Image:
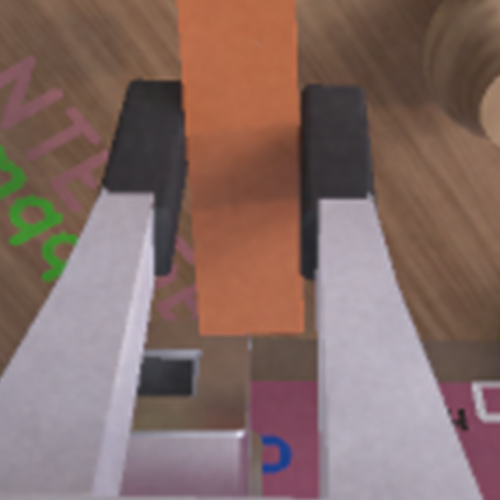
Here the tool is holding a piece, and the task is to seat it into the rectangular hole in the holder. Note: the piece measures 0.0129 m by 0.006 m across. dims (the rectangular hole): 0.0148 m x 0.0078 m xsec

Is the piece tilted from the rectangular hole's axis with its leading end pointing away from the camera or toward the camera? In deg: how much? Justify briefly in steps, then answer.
If it were straight, the piece would be seen about 52° from end-on
It's seen about 57° from end-on
Its tail end leans 57 - 52 = 5° away from the camera, so its leading end points toward the camera
So: 5° toward
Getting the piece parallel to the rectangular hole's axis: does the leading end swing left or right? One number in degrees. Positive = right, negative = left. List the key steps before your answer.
Leading end at [252, 323]
30 mm back along its center line: [242, 105]
If it were straight, that would be at [256, 116]
The difference has a component of 12.1 px left
At about 8.65 px/mm, that's 12.1 / 8.65 = 1.4 mm
Its tail end leans asin(1.4 / 30) = 3° that way, so its leading end points right
So: -3
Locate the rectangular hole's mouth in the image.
[135, 372]
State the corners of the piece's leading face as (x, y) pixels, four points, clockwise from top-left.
[207, 314], [299, 312], [299, 333], [204, 335]
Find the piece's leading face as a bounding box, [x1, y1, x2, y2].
[204, 312, 299, 335]
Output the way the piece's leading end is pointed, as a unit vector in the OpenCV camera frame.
[0.02, 0.91, 0.42]
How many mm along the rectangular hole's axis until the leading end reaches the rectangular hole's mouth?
7.5 mm
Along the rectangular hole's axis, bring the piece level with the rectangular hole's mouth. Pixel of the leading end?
[251, 369]
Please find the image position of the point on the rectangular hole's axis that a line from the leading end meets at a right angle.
[133, 326]
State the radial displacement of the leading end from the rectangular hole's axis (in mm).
15.0
